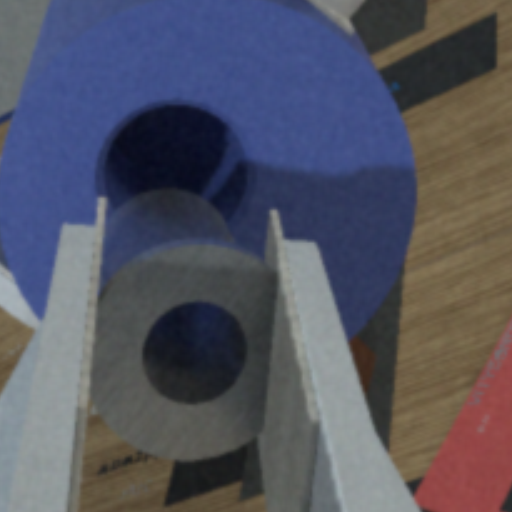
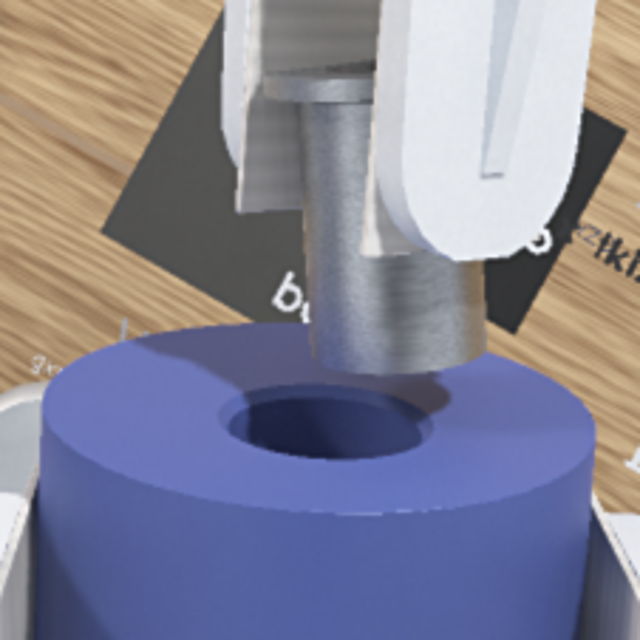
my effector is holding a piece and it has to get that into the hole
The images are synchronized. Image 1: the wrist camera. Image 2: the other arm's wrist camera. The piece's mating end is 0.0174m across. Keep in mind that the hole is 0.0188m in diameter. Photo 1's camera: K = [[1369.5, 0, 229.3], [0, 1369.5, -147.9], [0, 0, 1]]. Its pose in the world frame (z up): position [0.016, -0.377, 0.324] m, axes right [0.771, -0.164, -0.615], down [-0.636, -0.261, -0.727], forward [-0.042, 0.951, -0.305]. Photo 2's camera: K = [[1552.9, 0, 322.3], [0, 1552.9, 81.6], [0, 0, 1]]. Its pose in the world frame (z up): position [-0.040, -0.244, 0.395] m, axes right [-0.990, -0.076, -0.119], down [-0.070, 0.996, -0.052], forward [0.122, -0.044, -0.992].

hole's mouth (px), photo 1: [176, 177]
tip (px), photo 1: [164, 256]
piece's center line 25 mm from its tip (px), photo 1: [191, 340]
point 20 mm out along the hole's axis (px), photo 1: [178, 240]
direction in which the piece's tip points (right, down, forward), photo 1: [-0.16, -0.07, 0.98]
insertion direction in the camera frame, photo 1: [-0.05, -0.13, 0.99]
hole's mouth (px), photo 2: [325, 419]
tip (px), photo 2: [399, 349]
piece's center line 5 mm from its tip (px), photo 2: [396, 300]
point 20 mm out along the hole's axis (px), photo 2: [337, 216]
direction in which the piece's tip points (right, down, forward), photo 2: [0.06, 0.99, 0.09]
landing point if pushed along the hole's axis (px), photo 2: [395, 408]
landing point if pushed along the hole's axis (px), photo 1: [164, 236]

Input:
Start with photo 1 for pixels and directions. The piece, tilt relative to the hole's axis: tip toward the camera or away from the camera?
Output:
away

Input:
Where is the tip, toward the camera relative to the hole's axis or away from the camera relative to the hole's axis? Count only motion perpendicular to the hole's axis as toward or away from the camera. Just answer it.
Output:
away

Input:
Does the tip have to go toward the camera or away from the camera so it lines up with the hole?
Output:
toward

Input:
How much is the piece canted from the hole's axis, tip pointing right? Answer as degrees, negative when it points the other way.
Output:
-6.2

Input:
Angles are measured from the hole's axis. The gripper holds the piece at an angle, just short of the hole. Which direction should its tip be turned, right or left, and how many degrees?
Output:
Right, 6.2 degrees

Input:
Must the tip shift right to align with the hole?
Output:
yes

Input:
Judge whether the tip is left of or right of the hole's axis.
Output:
left
